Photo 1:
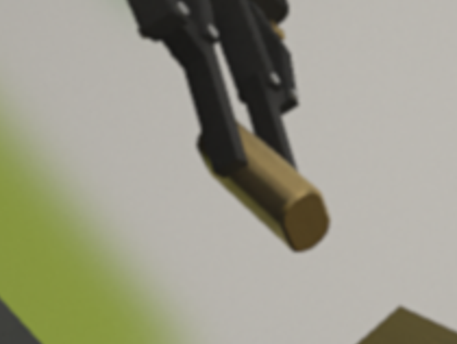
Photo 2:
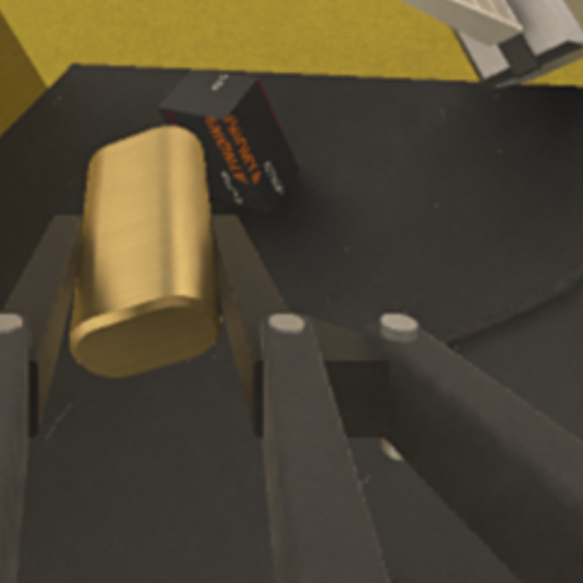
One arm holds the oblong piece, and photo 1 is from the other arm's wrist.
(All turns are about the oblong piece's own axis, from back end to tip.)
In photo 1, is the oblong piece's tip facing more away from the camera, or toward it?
toward
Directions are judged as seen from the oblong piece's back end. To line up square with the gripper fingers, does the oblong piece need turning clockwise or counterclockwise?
clockwise
